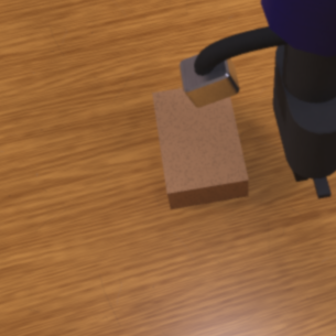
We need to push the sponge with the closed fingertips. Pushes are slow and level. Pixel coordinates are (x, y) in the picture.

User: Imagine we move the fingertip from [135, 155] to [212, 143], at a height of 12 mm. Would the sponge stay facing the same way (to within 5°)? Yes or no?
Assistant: Yes
